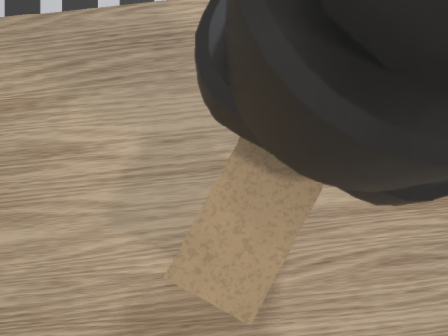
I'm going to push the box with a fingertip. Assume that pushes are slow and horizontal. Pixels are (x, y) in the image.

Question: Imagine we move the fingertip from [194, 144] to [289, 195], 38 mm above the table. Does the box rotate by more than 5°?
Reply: Yes.
